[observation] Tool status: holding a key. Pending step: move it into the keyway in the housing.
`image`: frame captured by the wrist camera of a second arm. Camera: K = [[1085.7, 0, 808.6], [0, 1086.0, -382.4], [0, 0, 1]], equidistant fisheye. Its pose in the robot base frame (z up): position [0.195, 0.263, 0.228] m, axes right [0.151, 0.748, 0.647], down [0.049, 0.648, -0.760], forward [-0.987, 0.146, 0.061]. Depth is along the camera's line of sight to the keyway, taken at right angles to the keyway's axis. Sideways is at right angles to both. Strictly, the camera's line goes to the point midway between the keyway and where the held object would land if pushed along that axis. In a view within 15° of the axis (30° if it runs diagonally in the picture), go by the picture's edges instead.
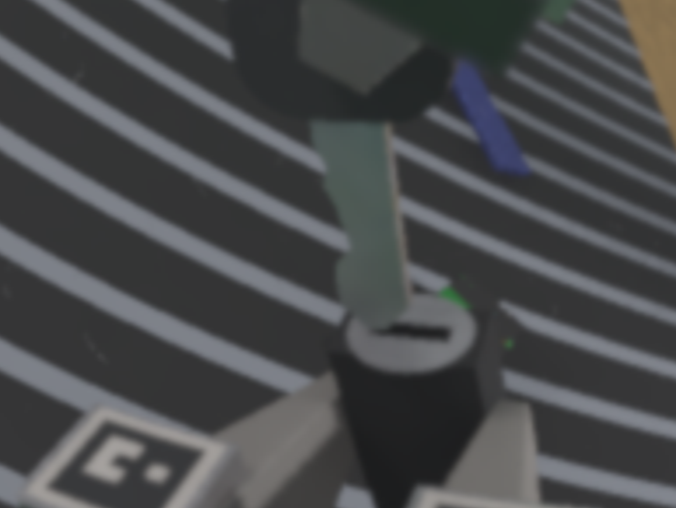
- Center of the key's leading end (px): [378, 324]
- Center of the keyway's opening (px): [410, 331]
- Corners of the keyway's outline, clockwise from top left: [374, 319], [453, 327], [448, 343], [367, 334]
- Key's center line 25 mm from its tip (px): [349, 122]
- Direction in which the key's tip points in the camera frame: [0.06, 0.98, -0.18]
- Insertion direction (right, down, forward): [0.00, 1.00, 0.05]
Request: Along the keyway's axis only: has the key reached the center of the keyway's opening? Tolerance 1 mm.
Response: Yes
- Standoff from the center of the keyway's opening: 0 mm
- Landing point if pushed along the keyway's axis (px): [378, 327]
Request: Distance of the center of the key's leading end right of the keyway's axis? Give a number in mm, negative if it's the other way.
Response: -4
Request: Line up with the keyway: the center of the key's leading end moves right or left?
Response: Right
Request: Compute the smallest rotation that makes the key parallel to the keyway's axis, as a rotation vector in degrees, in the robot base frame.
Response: [-2, 11, 9]
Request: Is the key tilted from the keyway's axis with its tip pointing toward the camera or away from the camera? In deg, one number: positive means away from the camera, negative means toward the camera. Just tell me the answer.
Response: -14
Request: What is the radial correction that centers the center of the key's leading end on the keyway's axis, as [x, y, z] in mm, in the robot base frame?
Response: [0.3, 2.9, 2.5]
